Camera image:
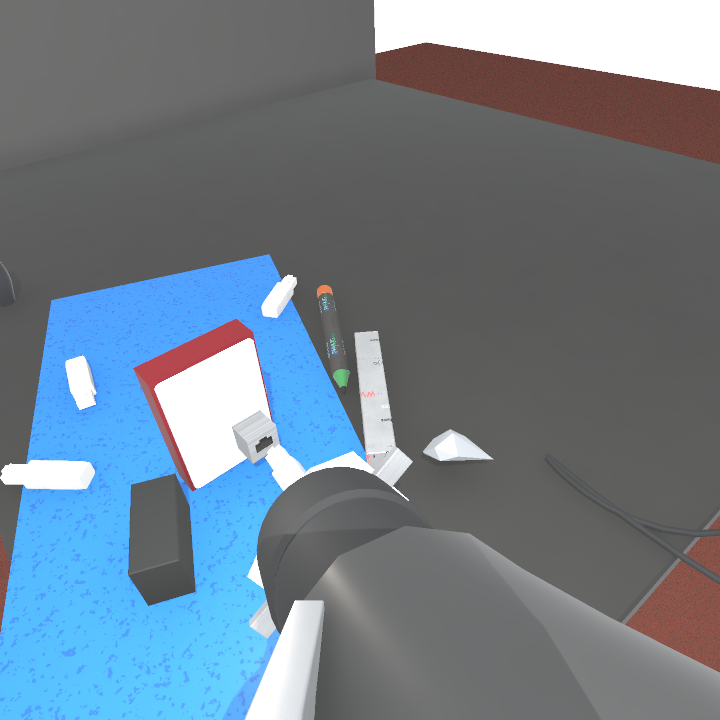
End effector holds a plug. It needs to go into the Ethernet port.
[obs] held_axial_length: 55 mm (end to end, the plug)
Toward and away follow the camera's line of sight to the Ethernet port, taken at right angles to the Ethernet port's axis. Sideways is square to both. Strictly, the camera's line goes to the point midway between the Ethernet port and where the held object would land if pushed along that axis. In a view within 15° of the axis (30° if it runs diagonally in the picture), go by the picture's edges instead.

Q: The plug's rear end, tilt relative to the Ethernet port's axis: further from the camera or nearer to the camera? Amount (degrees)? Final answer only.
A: 4.9° nearer

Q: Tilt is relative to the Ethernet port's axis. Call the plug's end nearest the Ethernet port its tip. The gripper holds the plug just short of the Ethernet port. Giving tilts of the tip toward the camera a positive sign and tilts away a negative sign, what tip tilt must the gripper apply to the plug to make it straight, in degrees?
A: +4.9°

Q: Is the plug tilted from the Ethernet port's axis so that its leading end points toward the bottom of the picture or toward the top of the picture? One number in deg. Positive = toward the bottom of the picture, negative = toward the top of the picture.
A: -7.1

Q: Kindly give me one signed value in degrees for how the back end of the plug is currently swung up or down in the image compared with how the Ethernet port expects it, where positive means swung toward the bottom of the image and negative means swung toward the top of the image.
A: +7.1°

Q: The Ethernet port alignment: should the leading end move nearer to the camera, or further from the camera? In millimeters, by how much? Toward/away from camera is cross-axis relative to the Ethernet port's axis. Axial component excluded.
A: 3.1 mm nearer

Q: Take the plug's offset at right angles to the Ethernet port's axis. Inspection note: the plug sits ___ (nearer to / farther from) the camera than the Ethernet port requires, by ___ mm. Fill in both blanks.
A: Farther from, 3.1 mm

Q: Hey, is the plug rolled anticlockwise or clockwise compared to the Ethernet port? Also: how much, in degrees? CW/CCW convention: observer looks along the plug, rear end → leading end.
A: 26.2° anticlockwise

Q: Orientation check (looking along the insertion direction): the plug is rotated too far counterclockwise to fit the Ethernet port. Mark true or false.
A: True

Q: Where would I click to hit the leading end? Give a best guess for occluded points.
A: (274, 452)

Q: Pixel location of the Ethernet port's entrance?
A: (264, 444)

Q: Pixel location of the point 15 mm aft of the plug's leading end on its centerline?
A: (285, 468)

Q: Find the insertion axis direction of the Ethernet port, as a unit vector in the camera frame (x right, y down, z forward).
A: [-0.66, -0.47, 0.59]

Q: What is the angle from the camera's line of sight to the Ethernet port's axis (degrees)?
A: 51.3

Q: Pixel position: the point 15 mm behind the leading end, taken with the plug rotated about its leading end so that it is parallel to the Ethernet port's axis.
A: (288, 466)

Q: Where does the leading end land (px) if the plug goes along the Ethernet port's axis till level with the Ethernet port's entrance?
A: (267, 445)
